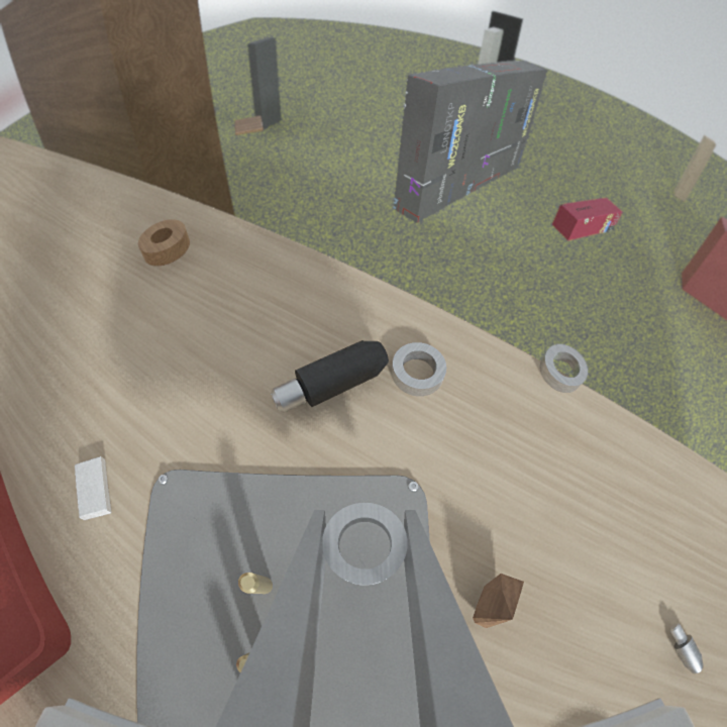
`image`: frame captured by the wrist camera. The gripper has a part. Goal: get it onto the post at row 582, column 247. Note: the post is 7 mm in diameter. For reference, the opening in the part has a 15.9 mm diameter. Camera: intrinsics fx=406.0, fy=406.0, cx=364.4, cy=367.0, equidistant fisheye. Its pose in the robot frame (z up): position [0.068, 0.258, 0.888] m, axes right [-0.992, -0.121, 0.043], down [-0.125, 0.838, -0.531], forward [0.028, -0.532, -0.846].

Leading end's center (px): (364, 546)
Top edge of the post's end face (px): (248, 575)
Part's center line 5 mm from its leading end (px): (364, 544)
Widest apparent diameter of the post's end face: 14 px
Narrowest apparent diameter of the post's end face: 14 px
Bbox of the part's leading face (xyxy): [324, 508, 404, 584]
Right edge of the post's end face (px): (254, 583)
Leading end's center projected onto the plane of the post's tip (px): (364, 547)
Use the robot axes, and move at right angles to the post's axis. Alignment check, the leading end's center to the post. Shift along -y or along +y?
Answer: +y
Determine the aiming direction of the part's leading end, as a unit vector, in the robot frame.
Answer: [-0.04, 0.00, -1.00]
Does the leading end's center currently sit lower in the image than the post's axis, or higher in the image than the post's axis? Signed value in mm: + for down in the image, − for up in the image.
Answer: -13.6
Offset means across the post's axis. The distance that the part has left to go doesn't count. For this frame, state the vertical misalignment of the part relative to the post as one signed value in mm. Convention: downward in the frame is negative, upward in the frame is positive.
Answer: +13.6 mm
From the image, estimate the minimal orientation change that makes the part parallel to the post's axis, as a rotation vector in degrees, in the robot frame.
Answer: [0, -2, 0]
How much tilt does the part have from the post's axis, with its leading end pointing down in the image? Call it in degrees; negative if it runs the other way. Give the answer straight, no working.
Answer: 0.1
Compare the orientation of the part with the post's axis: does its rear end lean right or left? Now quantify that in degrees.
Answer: Left, 2.5°
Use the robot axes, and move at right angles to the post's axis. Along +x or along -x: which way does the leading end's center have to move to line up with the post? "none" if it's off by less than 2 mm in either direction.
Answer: +x
